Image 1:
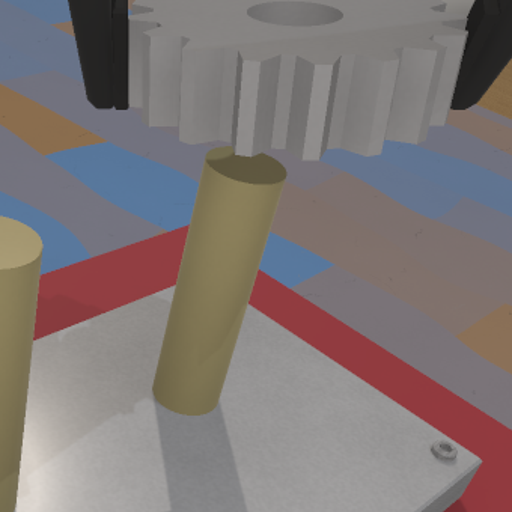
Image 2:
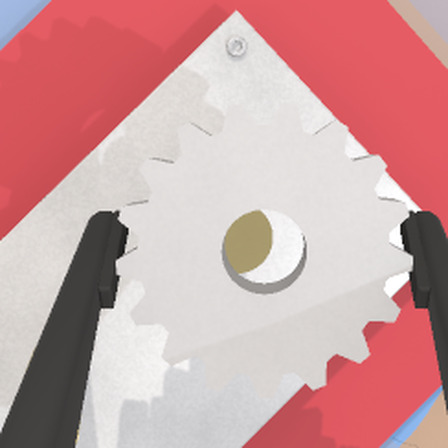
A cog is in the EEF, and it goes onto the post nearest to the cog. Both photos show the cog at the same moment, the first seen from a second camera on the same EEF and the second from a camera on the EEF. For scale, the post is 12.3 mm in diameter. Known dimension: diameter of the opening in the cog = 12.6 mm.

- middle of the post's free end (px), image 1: (246, 164)
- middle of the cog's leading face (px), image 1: (284, 98)
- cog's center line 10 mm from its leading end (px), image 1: (293, 20)
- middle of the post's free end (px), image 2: (237, 238)
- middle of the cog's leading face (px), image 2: (264, 244)
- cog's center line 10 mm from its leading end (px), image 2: (264, 251)
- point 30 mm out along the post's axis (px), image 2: (266, 267)
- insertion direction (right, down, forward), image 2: [-0.16, -0.12, 0.98]
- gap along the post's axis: 10.1 mm
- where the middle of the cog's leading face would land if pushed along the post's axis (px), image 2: (254, 236)
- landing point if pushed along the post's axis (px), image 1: (265, 167)
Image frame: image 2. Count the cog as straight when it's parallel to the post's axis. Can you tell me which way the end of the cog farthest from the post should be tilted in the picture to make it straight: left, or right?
Right
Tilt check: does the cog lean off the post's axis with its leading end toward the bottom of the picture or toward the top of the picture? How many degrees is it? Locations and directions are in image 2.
2° down
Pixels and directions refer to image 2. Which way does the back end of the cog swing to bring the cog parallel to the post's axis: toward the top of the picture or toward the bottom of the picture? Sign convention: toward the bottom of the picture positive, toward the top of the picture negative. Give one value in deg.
2
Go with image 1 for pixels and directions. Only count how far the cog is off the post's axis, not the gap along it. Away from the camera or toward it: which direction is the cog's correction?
Toward the camera.
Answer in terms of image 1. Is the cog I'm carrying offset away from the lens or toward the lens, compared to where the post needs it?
It's offset away from the lens.
